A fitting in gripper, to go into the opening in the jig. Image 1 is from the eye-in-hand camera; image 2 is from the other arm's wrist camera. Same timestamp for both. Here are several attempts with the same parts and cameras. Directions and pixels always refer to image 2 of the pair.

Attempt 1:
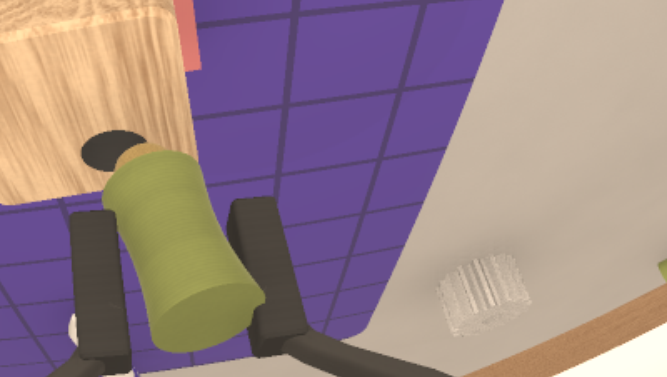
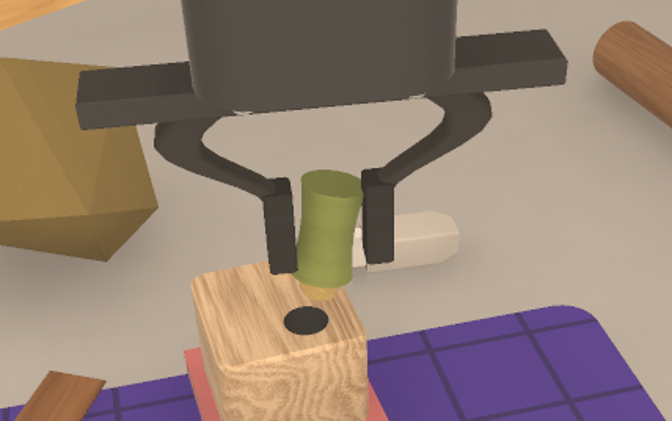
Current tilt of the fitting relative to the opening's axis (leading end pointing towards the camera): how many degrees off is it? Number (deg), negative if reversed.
9
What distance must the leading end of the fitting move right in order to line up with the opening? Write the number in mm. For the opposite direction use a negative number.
-3
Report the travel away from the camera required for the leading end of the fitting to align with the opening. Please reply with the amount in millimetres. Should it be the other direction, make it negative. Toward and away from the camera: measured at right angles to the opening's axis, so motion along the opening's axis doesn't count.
-4
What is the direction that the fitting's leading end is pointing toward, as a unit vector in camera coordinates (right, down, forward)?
[-0.13, 0.83, 0.54]
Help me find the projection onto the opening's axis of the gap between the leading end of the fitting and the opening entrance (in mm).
5

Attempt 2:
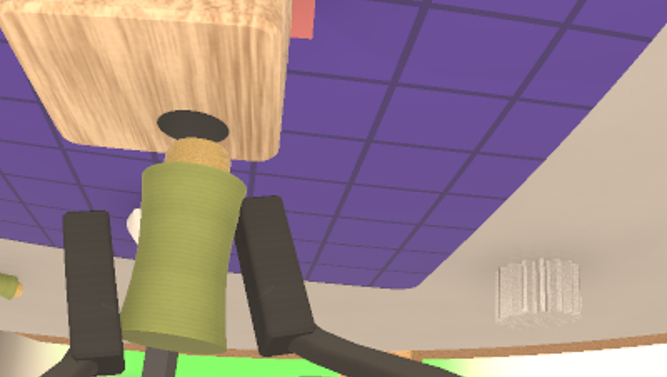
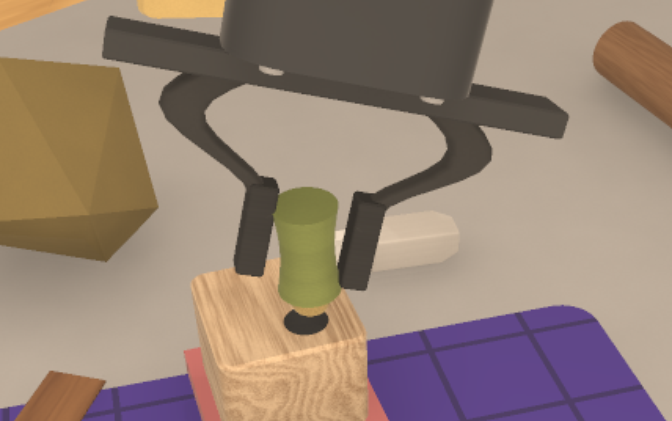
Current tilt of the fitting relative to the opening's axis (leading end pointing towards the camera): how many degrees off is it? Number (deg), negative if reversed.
0
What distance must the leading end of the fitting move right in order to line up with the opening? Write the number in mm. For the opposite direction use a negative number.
-1
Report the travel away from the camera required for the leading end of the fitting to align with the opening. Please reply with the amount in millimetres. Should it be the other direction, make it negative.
-1
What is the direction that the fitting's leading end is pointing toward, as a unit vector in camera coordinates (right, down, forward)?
[0.04, 0.74, 0.67]
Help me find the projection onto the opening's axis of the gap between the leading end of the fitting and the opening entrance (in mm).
4
